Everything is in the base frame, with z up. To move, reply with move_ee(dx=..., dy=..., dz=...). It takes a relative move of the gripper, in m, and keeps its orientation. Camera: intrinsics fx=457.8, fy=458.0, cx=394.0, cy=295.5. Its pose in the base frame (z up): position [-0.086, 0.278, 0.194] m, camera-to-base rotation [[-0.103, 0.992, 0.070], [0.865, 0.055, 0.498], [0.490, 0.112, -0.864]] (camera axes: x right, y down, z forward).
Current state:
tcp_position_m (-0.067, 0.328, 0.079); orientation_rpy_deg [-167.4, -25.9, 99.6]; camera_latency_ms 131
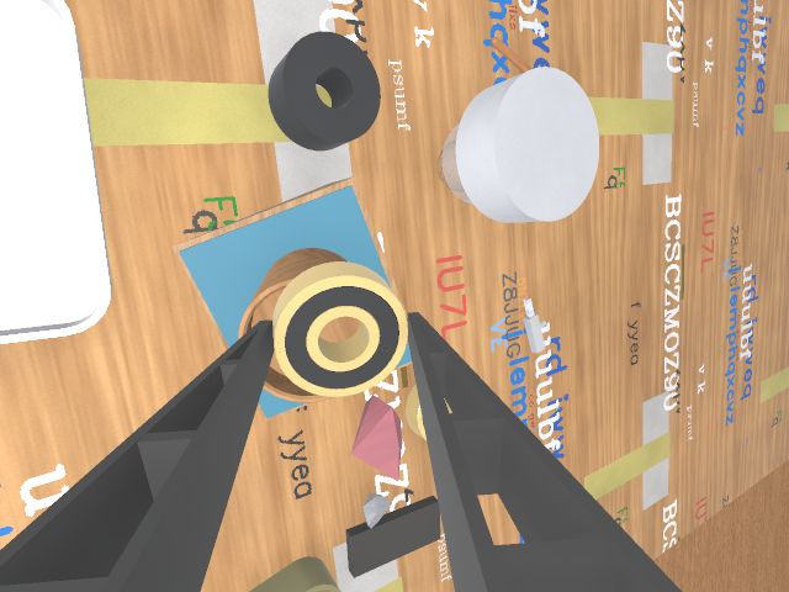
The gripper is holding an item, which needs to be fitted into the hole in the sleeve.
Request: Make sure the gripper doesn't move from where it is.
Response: move_ee(dx=0.000, dy=0.000, dz=0.000)
